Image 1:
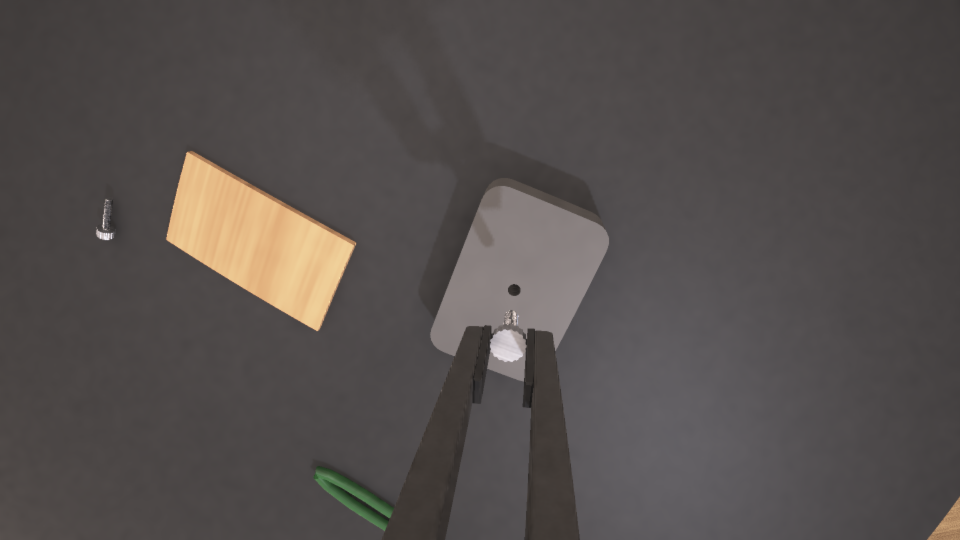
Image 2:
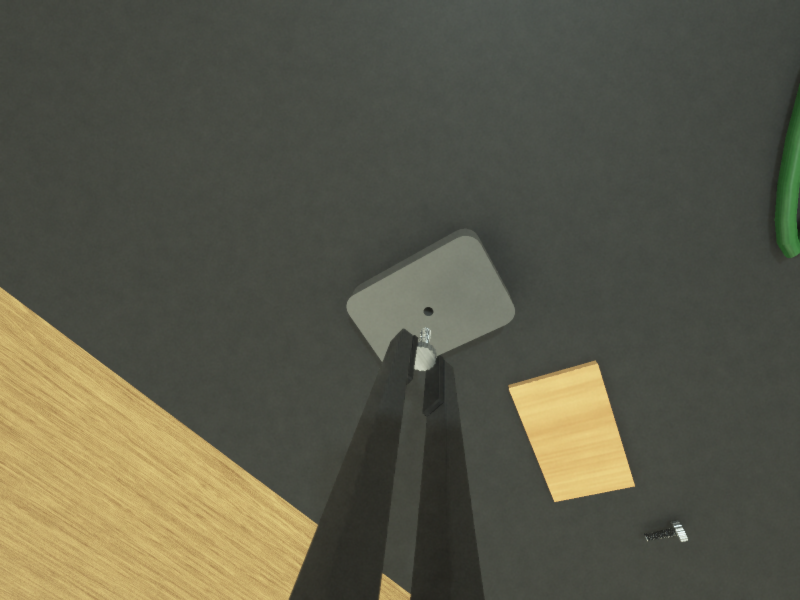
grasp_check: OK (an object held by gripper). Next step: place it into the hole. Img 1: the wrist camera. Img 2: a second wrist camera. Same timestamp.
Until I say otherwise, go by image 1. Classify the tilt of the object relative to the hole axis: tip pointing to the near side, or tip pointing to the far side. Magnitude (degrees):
2.1° to the far side

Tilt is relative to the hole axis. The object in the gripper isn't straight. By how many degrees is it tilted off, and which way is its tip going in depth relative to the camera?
2.1°, tip away from the camera

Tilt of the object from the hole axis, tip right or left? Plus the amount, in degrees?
0.0°

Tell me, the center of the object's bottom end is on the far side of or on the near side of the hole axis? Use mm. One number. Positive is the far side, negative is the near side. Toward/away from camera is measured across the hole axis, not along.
0

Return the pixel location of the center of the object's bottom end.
x=511, y=316

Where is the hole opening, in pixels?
x=514, y=290

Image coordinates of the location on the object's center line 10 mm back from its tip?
x=509, y=331

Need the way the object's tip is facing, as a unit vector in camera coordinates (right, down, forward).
[0.11, -0.33, 0.94]

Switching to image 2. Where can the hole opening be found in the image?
x=428, y=311

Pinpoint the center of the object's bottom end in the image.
x=426, y=331

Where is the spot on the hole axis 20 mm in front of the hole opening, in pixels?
x=425, y=334

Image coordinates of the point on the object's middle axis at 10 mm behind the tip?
x=423, y=345

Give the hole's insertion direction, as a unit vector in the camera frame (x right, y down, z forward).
[0.12, -0.39, 0.91]

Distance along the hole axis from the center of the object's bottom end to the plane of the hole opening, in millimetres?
19 mm

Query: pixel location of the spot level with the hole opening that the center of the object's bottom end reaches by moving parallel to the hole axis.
x=428, y=311

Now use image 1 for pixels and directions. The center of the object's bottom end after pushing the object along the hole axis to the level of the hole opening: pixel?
x=514, y=290
